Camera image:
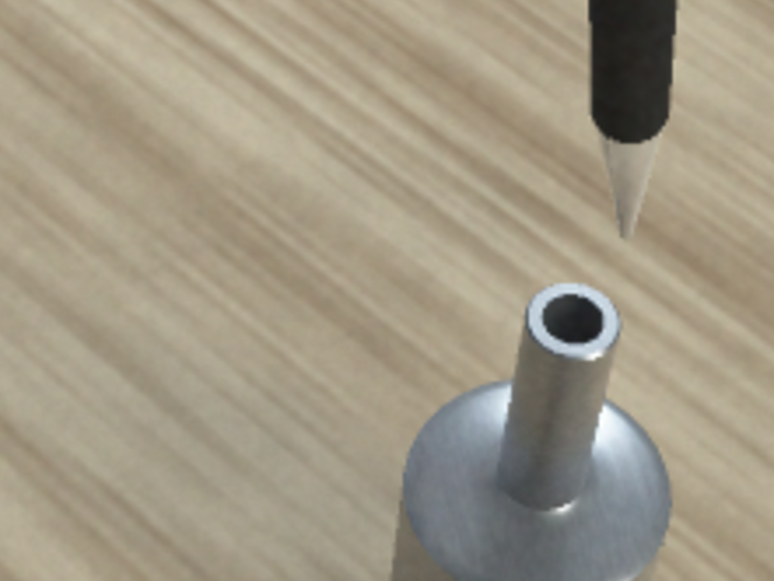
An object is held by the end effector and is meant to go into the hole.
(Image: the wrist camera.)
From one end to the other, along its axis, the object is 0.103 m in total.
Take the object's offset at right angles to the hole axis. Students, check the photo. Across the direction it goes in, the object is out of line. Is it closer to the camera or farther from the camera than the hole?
Closer

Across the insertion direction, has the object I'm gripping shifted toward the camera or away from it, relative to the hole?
It has shifted toward the camera.

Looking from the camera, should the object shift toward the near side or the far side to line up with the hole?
Far side

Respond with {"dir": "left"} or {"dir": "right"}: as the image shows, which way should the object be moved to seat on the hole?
{"dir": "left"}

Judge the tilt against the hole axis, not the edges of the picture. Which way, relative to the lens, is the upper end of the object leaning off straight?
Toward the lens

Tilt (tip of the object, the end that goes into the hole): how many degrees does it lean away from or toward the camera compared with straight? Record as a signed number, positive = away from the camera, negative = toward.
19°

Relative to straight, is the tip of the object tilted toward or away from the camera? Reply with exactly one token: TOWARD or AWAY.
AWAY

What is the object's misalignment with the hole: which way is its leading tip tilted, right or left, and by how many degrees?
Right, 4 degrees

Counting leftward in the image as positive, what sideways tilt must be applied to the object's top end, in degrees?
-4°

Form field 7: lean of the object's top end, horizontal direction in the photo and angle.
Left, 4°
